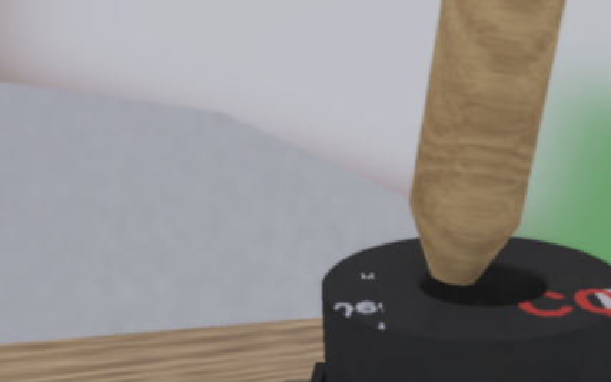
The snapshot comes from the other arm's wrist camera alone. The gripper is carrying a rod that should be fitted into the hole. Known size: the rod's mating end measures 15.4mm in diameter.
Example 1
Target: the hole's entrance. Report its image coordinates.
(484, 283)
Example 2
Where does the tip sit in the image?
(453, 277)
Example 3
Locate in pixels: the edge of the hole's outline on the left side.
(420, 282)
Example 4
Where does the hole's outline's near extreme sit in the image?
(484, 305)
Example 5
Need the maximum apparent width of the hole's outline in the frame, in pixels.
126 px
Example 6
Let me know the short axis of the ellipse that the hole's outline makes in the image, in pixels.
42 px
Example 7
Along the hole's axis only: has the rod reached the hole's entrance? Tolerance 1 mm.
yes
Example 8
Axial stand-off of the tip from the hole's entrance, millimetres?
0.7 mm
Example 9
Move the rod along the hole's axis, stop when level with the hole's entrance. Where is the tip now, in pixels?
(453, 281)
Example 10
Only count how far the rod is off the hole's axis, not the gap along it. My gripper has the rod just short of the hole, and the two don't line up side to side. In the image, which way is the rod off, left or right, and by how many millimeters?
Left, 4.3 mm
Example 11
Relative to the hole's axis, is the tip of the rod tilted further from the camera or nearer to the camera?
nearer
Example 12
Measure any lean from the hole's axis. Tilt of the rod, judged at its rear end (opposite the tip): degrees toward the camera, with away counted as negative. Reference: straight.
-2°
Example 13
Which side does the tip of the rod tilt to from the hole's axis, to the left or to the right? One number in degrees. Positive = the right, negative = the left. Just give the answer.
-10
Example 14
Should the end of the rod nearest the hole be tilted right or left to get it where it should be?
right
